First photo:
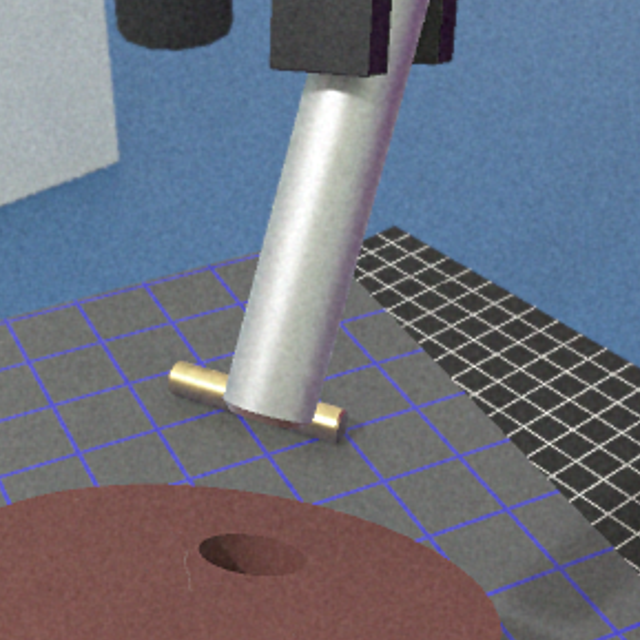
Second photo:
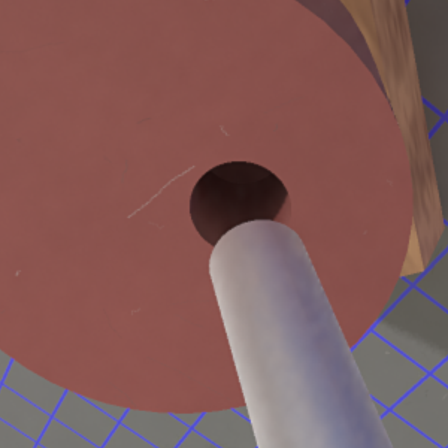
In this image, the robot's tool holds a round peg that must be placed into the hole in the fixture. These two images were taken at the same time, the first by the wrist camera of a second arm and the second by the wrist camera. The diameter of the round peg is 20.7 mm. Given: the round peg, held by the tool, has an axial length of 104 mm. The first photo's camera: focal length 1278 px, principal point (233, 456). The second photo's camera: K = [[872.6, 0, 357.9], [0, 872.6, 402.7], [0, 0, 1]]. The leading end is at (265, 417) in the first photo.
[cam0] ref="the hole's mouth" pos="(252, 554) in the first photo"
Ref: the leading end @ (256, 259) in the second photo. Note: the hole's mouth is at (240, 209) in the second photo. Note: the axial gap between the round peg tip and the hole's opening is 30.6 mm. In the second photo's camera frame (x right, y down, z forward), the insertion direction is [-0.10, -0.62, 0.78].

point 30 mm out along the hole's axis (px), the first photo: (269, 427)
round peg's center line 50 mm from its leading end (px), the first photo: (325, 195)
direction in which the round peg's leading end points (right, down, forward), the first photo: [-0.25, 0.95, 0.18]
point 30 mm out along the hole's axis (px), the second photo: (240, 271)
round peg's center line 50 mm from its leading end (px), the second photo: (311, 412)
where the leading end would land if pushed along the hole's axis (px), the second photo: (255, 196)
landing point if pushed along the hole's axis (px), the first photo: (248, 545)

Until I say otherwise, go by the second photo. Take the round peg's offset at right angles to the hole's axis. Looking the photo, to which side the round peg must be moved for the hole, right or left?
Left

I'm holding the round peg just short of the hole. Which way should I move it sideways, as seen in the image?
Left.

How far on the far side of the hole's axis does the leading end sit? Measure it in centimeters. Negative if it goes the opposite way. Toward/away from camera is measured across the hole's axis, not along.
-0.3

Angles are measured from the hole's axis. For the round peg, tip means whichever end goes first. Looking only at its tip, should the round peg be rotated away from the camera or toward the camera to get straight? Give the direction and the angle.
Away from the camera, 3°

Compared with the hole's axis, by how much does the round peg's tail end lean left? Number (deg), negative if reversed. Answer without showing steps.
-10

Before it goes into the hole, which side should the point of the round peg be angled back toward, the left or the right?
It should be angled back toward the right.

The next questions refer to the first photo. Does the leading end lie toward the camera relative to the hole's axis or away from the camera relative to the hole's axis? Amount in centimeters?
away, 0.5 cm
